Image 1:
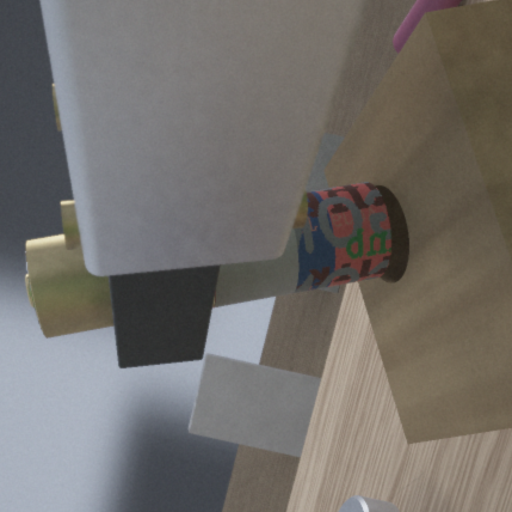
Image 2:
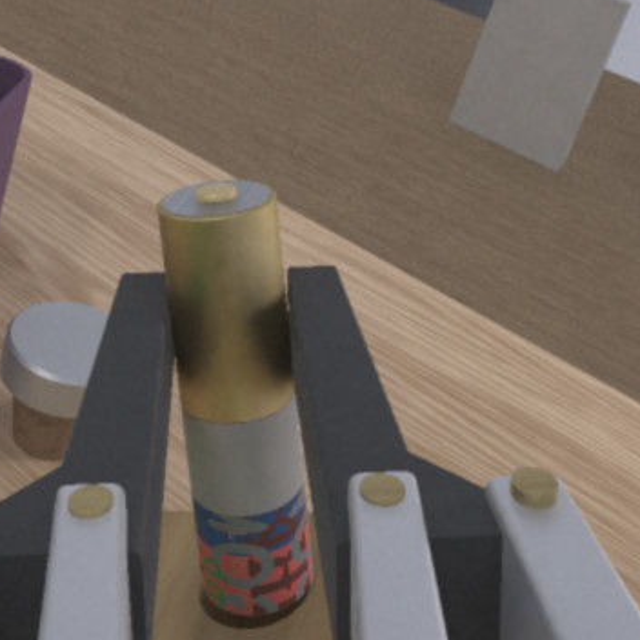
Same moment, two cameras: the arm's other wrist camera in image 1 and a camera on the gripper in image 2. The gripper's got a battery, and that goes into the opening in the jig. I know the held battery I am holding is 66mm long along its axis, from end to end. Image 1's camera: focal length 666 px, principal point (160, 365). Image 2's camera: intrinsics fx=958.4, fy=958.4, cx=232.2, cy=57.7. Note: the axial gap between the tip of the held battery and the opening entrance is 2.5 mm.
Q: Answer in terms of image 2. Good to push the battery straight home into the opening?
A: No. Swing the battery's rear end 4° to the left, pivoting on its tip. Shift the battery 0.7 mm to the left and 1.3 mm away from the viewer. Then slide it straight in.
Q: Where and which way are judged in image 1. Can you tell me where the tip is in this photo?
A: (372, 230)
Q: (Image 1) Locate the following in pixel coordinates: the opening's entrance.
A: (383, 235)
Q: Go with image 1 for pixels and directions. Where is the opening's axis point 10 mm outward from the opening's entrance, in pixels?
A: (335, 245)
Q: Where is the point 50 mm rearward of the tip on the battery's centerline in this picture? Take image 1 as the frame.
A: (115, 276)
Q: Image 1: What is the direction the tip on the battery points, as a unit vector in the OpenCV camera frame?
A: [0.98, -0.18, 0.05]
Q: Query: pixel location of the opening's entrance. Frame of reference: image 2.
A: (254, 584)
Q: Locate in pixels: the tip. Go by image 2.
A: (257, 575)
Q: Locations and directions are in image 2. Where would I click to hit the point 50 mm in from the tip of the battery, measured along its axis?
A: (226, 289)
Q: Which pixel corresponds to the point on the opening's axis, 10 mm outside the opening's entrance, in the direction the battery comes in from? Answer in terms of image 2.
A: (245, 531)
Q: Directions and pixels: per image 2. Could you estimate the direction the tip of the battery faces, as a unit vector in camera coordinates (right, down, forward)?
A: [0.10, 0.98, 0.17]
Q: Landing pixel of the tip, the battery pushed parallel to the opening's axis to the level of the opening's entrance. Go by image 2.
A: (259, 588)
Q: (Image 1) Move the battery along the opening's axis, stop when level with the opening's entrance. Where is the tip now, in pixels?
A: (384, 227)
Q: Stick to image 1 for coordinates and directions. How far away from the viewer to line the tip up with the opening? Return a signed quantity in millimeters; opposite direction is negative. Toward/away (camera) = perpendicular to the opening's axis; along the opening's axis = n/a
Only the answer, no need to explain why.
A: 0.6
